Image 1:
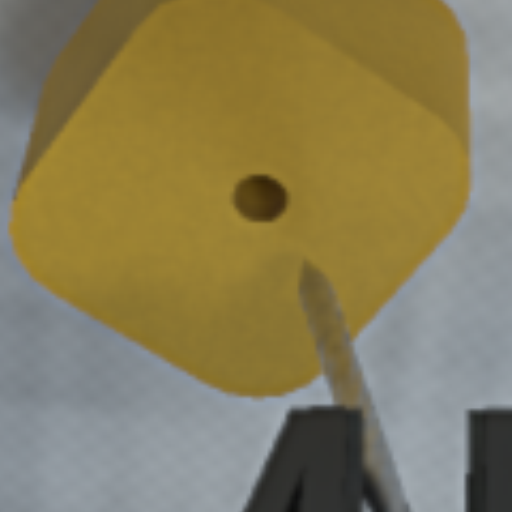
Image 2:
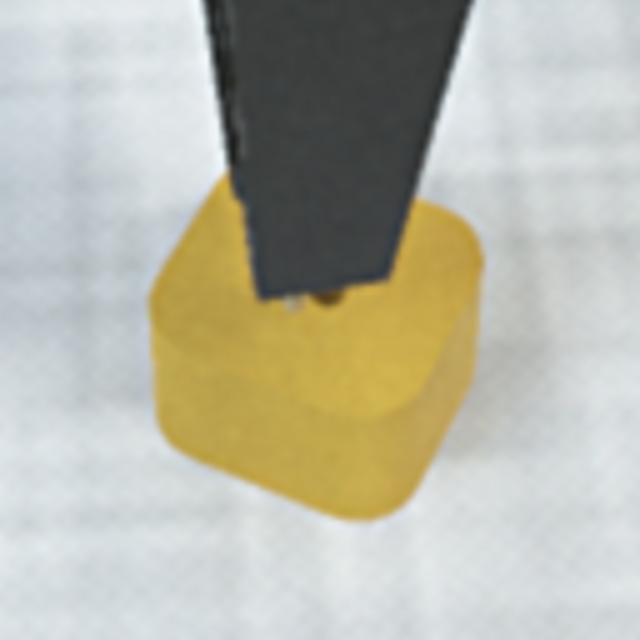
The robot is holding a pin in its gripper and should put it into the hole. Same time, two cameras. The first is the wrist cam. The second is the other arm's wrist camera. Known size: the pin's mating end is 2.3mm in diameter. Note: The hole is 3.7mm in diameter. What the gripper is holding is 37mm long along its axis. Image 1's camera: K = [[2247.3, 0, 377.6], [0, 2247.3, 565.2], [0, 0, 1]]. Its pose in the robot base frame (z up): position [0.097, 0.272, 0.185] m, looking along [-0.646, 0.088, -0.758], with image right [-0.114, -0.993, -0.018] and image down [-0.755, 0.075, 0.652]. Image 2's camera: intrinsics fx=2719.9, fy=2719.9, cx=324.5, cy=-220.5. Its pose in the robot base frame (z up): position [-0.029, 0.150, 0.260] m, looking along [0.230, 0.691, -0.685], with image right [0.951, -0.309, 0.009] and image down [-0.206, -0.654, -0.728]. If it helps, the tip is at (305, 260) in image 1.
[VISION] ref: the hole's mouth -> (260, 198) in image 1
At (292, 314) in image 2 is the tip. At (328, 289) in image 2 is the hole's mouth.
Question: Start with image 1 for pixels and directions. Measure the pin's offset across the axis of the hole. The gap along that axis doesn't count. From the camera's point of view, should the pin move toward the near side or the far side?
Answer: Toward the near side.
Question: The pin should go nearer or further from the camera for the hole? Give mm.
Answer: Nearer, 3.5 mm.
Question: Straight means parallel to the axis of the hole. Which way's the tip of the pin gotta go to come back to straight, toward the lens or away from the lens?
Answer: Toward
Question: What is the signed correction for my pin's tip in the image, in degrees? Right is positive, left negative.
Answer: 13°
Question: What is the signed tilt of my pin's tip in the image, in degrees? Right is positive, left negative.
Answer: -13°
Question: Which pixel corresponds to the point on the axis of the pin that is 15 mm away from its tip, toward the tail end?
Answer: (348, 388)
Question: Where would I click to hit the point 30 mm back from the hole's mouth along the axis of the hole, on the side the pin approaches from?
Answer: (229, 479)
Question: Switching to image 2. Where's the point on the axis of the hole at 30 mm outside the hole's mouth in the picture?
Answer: (331, 75)
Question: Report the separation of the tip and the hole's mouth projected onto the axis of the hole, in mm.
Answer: 1.4
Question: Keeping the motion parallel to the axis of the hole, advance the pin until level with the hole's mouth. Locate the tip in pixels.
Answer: (292, 323)
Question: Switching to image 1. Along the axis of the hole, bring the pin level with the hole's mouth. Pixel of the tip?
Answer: (306, 249)
